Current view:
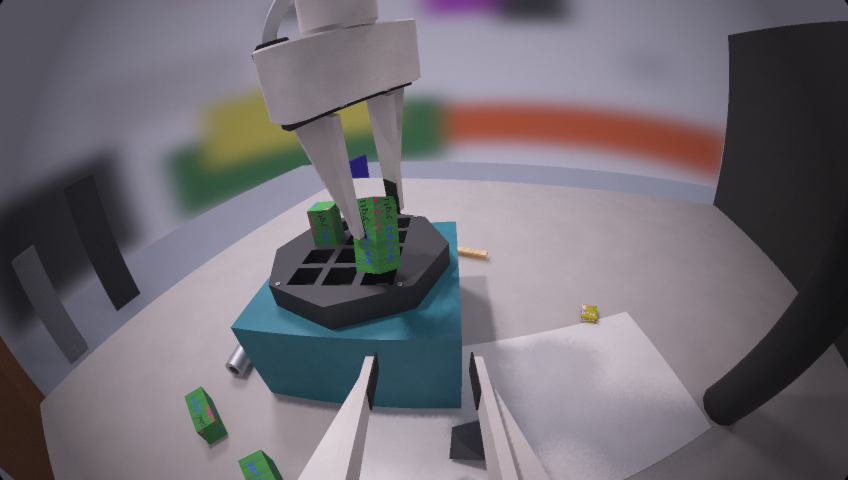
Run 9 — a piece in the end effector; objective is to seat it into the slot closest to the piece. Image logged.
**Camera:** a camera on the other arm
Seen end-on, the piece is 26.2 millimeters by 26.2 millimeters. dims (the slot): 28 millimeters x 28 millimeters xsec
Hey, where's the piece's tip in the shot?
(379, 269)
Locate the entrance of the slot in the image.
(379, 275)
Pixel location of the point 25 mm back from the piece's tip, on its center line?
(376, 239)
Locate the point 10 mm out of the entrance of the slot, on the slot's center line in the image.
(377, 265)
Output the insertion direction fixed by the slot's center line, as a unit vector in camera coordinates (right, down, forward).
[0.08, 0.88, 0.46]
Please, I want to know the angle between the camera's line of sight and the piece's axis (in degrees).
79.2
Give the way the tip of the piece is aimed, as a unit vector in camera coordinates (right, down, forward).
[0.07, 0.99, 0.10]
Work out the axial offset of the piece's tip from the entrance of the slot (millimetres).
7.9
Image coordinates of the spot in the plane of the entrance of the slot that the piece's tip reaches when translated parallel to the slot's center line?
(380, 277)
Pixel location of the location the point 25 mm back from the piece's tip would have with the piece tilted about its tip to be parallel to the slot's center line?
(374, 242)
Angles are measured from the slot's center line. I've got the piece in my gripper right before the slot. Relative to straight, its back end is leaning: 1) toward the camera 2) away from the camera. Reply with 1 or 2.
2
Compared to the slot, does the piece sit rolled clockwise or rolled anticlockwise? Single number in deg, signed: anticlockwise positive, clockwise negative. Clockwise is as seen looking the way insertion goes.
-29.6
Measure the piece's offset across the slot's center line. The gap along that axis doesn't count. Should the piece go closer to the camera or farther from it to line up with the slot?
Farther
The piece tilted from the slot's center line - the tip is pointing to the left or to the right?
left
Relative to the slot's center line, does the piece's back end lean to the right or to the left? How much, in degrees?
5.1 degrees right
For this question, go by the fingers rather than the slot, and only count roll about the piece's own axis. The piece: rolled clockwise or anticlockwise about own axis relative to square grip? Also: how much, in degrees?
15.4 degrees anticlockwise
